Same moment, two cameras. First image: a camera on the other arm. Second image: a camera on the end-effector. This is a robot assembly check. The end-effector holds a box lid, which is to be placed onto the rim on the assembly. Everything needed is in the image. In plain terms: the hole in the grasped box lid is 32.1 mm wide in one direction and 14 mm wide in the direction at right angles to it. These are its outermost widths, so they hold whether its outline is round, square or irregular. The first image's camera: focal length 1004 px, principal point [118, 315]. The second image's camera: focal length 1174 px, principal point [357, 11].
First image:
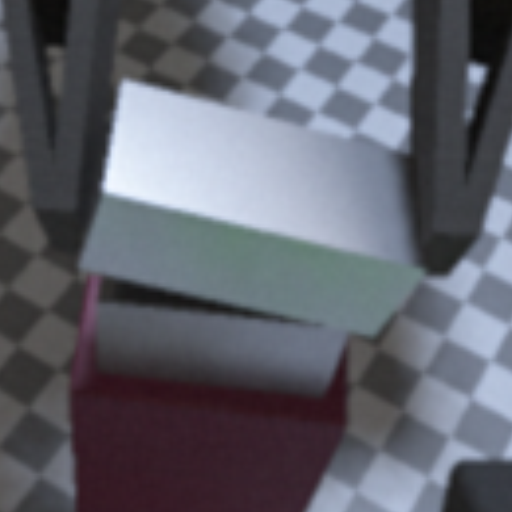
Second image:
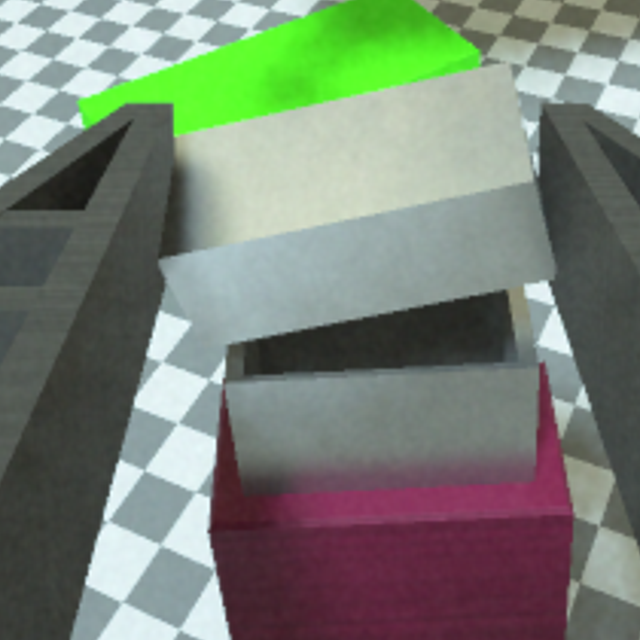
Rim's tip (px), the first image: [225, 272]

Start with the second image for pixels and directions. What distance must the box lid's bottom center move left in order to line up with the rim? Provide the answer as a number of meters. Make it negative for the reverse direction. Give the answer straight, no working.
0.0001
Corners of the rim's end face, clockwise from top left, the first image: [109, 219], [350, 244], [350, 329], [96, 301]
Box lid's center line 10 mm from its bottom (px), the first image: [260, 193]
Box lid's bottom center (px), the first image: [231, 248]
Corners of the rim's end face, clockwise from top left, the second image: [233, 287], [521, 271], [539, 367], [223, 383]
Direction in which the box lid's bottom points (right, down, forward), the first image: [-0.23, 0.55, 0.81]

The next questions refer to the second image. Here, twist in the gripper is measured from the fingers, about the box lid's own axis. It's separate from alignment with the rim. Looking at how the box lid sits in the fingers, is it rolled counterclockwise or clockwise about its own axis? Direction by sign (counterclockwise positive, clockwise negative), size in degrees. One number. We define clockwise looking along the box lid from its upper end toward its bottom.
1
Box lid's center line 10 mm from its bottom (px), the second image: [348, 181]
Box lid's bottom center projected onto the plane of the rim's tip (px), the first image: [224, 287]

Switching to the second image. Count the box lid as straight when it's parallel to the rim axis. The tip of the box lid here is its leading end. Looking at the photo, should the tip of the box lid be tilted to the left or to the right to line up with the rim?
To the left.

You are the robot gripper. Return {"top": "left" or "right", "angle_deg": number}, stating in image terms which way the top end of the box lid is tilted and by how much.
{"top": "left", "angle_deg": 12}

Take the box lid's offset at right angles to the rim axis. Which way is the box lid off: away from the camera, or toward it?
away
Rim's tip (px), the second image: [379, 325]
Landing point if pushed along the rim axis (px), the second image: [379, 308]
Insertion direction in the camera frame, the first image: [-0.01, 0.53, 0.85]

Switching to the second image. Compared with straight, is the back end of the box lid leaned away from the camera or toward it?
Toward the camera
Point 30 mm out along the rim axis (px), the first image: [257, 102]
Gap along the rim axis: 0.0082 m
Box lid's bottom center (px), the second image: [375, 250]

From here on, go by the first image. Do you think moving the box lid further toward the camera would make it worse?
Yes

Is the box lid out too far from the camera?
No
